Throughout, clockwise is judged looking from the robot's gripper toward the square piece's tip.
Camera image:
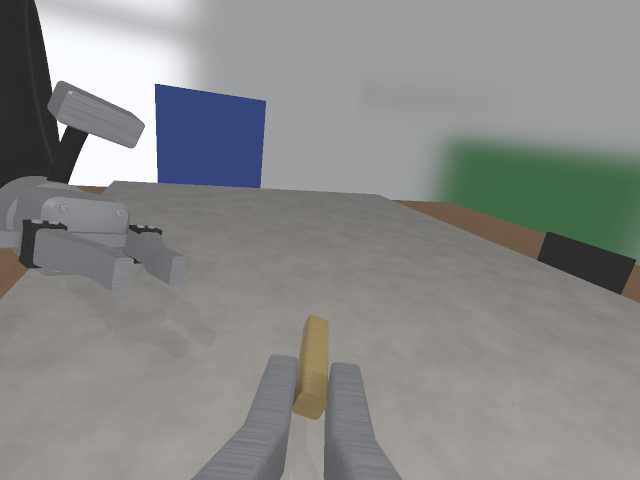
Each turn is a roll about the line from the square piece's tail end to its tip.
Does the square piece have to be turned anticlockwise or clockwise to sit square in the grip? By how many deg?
anticlockwise, 16°
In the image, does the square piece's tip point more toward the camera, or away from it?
away
